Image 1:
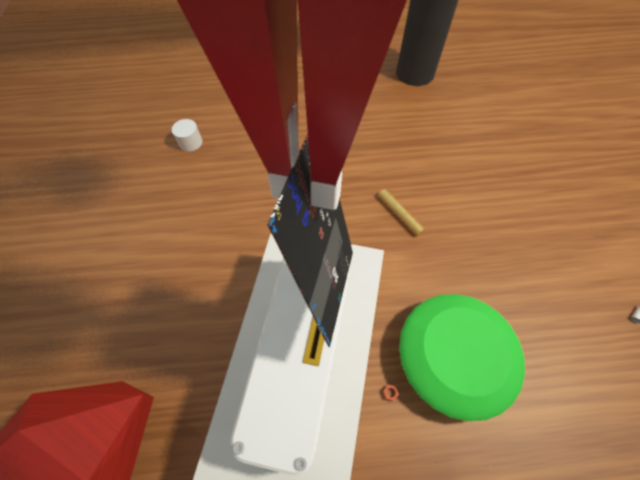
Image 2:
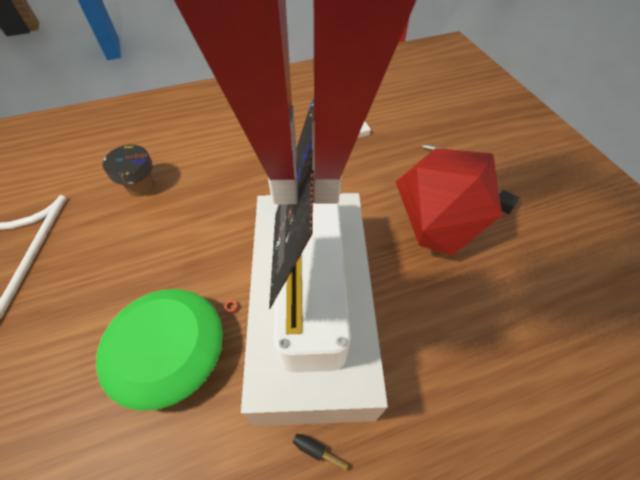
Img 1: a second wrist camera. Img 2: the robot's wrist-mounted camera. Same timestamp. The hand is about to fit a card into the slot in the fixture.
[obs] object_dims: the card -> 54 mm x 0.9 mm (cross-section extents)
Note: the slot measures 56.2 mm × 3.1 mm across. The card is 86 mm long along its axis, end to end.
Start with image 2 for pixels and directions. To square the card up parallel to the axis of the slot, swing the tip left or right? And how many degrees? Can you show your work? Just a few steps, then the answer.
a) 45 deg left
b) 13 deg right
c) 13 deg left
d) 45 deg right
Tip at [272, 259]
50 mm back along its center line: [291, 213]
If it were straight, that would be at [260, 196]
The difference has a component of 27.5 px right
At about 2.44 px/mm, that's 27.5 / 2.44 = 11.3 mm
Its back end leans asin(11.3 / 50) = 13° that way, so its tip points left
=> b
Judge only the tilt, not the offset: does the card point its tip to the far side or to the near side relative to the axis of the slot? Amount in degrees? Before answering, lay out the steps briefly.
Tip at [272, 259]
50 mm back along its center line: [291, 213]
If it were straight, that would be at [260, 196]
The difference has a component of 17.7 px to the near side
At about 1.86 px/mm, that's 17.7 / 1.86 = 9.5 mm
Its back end leans asin(9.5 / 50) = 11° that way, so its tip points to the far side
=> Far side, 11 deg
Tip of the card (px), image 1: [341, 296]
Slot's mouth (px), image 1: [322, 308]
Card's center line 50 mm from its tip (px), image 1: [320, 232]
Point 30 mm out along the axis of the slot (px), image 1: [322, 290]
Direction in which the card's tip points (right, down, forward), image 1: [0.22, 0.63, 0.75]
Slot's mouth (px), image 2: [293, 282]
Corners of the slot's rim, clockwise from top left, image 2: [291, 243], [296, 243], [296, 328], [291, 328]
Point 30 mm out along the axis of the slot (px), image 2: [290, 255]
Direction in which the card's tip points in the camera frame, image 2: [-0.26, 0.42, 0.87]
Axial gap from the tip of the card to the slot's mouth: 27.2 mm
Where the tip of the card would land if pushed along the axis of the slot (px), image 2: [277, 283]
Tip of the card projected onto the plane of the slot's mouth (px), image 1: [339, 311]
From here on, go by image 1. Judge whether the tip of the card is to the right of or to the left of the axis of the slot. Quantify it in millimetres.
Right, 9.7 mm
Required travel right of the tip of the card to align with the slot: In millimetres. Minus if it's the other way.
-9.7
